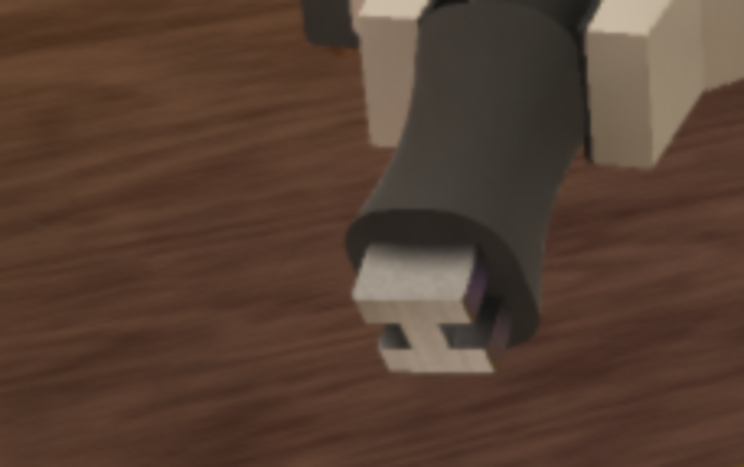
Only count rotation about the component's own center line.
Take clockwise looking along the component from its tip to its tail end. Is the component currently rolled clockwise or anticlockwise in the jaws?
anticlockwise

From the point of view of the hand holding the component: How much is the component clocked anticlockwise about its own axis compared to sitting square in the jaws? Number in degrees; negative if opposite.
-8

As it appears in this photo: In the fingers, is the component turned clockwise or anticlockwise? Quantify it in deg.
8° anticlockwise
